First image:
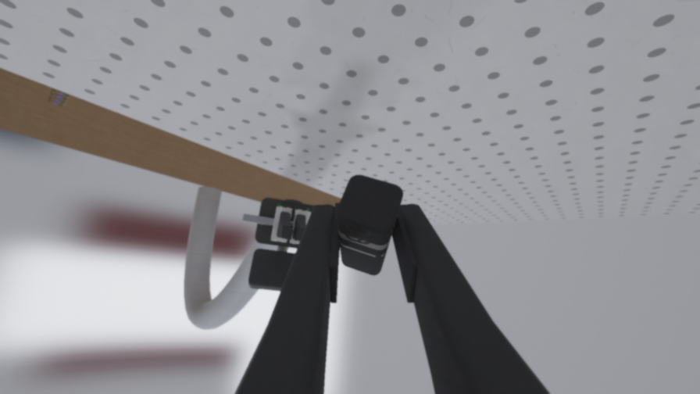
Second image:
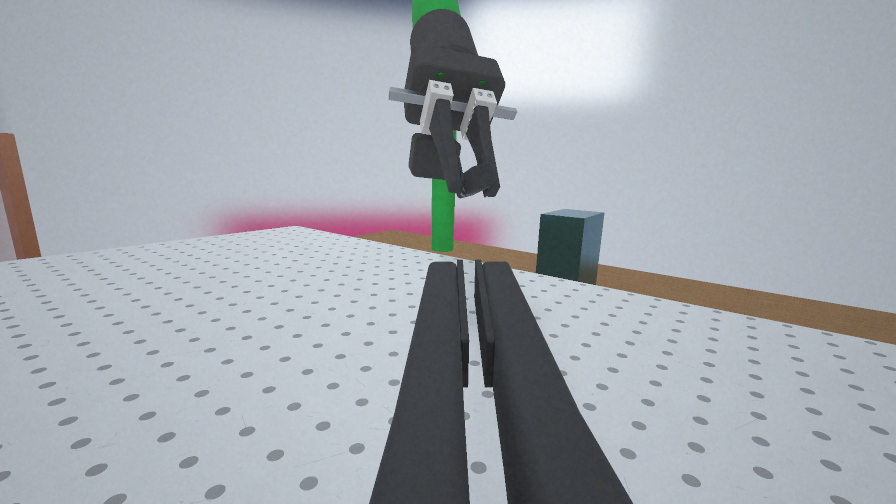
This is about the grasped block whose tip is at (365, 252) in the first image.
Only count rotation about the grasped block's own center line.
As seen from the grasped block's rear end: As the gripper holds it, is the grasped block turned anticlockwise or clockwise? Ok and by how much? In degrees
20° clockwise
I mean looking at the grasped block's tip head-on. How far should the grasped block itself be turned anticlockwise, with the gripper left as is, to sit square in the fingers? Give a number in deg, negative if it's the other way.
-20
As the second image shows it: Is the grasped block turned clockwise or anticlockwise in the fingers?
anticlockwise
